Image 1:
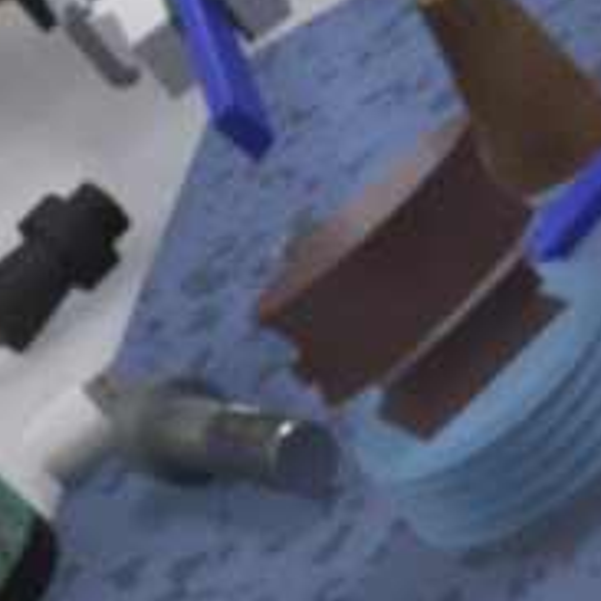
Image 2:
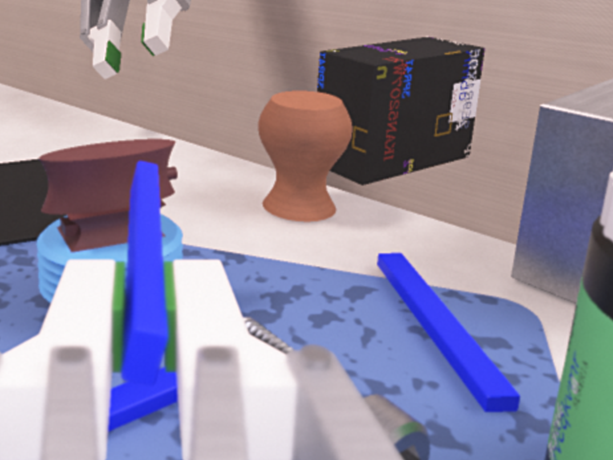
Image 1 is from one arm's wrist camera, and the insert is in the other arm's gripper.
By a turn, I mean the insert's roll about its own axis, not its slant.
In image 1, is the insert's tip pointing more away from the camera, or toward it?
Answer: toward

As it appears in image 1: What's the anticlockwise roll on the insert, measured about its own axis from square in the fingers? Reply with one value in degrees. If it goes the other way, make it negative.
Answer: 13

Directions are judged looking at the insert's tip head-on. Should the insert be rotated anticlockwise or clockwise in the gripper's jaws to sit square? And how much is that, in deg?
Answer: 13° clockwise

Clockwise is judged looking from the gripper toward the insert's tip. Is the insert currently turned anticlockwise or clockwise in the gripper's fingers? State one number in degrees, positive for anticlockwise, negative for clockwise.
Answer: -13
